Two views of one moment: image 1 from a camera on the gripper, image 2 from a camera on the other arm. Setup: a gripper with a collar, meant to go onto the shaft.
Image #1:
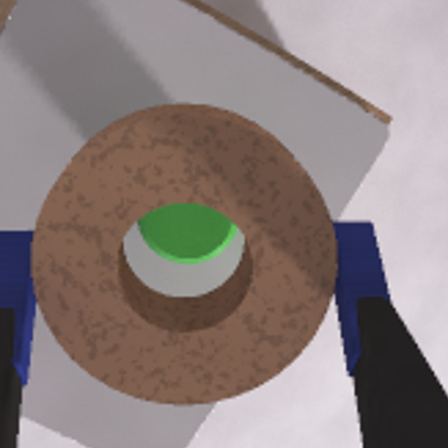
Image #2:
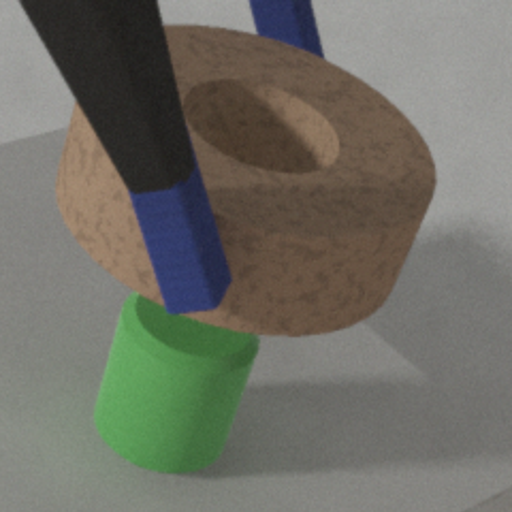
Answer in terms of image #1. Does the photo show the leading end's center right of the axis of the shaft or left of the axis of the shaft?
Left
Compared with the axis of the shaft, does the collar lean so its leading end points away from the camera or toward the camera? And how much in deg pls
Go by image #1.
Away, 1°
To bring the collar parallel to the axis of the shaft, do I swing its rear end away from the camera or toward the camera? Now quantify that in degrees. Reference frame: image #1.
Away, 1°
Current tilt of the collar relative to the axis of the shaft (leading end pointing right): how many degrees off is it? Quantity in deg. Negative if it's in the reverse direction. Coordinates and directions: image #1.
1
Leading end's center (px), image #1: [183, 240]
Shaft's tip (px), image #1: [188, 217]
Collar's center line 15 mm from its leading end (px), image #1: [184, 263]
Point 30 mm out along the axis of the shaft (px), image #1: [192, 259]
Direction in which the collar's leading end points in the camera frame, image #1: [0.00, -0.32, 0.95]
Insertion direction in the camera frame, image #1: [-0.01, -0.34, 0.94]
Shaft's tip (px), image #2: [194, 317]
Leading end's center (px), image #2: [228, 223]
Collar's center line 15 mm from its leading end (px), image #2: [254, 146]
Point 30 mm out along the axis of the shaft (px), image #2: [240, 171]
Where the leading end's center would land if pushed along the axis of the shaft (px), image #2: [199, 314]
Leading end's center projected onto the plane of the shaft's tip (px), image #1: [181, 215]
